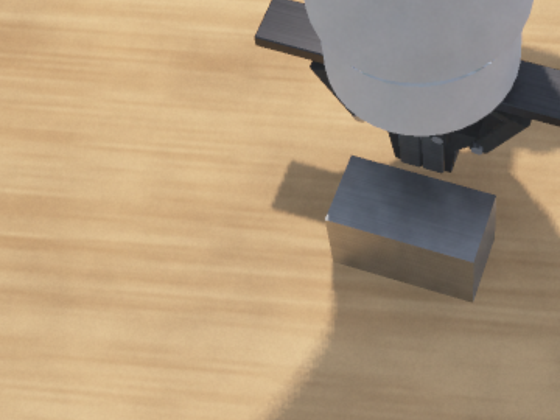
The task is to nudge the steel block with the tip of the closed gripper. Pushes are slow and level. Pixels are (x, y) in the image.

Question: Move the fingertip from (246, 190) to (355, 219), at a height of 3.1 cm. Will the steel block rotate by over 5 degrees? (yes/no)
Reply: yes

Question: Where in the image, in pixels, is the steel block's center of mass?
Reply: (412, 229)

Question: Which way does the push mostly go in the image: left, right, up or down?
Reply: right
